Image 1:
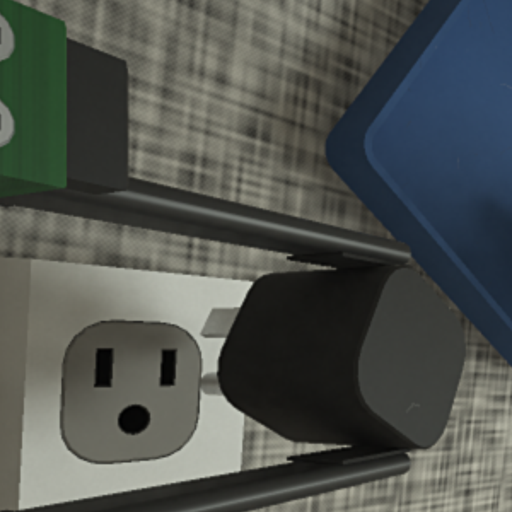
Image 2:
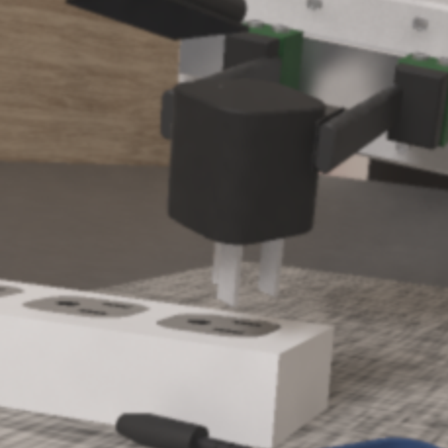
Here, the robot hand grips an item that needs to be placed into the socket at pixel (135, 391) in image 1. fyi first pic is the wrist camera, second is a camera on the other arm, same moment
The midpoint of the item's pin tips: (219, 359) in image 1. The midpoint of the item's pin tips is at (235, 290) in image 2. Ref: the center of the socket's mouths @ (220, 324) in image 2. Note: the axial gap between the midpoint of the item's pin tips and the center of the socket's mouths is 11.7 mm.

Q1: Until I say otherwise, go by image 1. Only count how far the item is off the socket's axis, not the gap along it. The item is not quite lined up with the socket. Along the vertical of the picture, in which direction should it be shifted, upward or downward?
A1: Downward

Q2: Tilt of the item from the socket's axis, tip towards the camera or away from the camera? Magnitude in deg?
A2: 11 degrees towards

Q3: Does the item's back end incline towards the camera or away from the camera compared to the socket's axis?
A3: away

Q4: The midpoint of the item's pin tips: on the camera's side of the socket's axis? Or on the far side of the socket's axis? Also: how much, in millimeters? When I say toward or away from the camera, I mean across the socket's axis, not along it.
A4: 9.1 mm to the far side

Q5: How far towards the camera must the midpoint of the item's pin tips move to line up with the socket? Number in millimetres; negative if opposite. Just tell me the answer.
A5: 9.1

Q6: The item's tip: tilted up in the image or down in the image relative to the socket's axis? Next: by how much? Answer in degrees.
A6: 8 degrees down

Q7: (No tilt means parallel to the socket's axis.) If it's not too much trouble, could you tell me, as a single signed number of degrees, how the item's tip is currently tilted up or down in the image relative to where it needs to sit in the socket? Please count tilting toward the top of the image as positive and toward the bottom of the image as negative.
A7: -8°

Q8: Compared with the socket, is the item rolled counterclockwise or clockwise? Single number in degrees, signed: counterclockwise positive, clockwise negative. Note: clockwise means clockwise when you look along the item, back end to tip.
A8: -29

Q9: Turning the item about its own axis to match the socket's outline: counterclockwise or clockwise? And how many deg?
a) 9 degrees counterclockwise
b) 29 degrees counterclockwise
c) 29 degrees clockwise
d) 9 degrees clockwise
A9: b
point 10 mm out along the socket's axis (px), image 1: (158, 398)
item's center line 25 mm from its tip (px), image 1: (310, 359)
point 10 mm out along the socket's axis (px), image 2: (222, 287)
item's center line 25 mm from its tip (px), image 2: (243, 197)
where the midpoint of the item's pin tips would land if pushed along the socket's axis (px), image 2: (232, 335)
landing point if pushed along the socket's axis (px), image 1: (192, 354)
